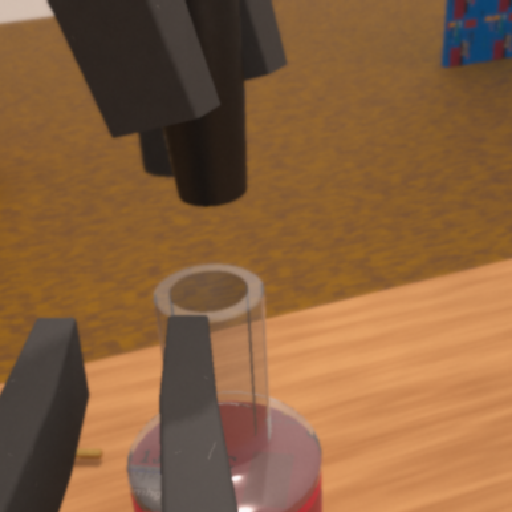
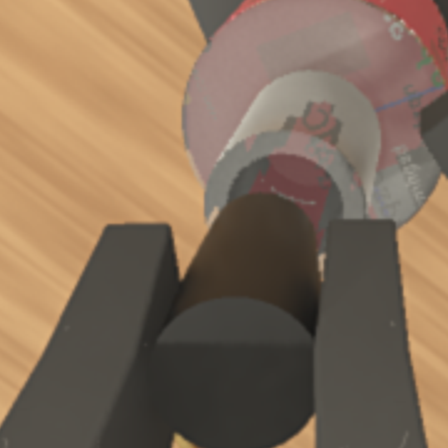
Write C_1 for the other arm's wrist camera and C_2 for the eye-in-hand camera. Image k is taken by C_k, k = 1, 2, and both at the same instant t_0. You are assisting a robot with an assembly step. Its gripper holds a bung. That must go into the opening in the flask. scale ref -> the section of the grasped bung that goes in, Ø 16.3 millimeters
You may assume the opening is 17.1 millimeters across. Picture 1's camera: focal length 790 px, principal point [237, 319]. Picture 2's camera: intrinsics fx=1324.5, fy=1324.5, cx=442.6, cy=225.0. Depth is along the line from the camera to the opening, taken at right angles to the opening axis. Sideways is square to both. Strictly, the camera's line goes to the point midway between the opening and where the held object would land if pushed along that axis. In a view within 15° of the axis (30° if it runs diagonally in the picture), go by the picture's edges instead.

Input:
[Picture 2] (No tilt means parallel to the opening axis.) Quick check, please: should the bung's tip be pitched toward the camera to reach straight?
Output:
Yes
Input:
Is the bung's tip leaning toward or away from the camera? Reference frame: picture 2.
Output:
It's leaning away from the camera.
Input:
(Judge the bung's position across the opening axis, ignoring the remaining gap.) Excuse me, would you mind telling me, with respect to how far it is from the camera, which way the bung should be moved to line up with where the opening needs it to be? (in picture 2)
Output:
Farther from the camera
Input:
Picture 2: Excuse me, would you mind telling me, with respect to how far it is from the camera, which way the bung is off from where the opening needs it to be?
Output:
Too near the camera
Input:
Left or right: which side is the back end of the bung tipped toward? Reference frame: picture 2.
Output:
Right
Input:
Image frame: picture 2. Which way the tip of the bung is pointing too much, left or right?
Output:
It points too much to the left.
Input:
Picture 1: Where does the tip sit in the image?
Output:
[212, 189]
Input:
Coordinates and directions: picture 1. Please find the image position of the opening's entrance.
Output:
[208, 290]
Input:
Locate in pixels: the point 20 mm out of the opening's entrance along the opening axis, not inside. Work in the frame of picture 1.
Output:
[200, 205]
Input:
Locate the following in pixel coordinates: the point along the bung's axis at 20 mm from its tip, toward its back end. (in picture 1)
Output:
[200, 90]
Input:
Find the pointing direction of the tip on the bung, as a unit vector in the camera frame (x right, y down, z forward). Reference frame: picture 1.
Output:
[0.10, 0.80, 0.60]
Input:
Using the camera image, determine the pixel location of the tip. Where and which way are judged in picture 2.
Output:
[263, 243]
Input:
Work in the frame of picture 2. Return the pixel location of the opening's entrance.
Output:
[285, 210]
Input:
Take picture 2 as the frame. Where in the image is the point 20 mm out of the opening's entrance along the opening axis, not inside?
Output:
[266, 257]
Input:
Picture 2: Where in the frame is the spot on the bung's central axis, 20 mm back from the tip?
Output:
[251, 302]
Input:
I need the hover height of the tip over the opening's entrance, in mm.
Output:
24.0 mm
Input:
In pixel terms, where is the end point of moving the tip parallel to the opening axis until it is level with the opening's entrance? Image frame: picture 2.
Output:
[285, 187]
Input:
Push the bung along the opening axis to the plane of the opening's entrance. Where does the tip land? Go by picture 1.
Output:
[221, 294]
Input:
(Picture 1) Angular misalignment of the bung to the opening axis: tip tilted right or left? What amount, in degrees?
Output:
Right, 2°
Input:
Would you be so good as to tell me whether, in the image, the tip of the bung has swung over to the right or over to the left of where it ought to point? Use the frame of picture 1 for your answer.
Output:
It has swung 2° over to the right.
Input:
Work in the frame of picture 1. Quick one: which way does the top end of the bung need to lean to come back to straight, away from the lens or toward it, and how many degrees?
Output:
Away from the lens, 3°
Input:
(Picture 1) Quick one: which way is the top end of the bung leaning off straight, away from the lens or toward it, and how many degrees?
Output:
Toward the lens, 3°
